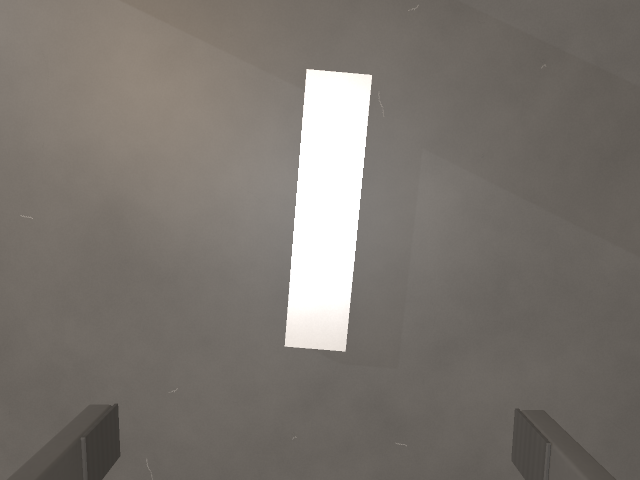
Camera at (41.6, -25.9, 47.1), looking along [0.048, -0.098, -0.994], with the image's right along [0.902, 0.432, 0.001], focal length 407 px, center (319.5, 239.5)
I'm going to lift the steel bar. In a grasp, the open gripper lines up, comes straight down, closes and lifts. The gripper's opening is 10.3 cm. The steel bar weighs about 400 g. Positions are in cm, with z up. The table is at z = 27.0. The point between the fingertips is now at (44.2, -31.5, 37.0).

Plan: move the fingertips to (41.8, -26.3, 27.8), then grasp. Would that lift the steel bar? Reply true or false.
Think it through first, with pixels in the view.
Open fingertips: (210, 203) and (428, 206)
Their height above the table: 0.8 cm
Way in: clear.
The fingers overlap it by 0.6 cm from their tips.
Width at the pads: 2.9 cm
Once gripped, the pads press on it head-on.
Weight: about 400 g
Center of mass: (326, 214), 0.5 cm horizontally from the middle of where it's gripped
The pads can hold that.
Answer: true
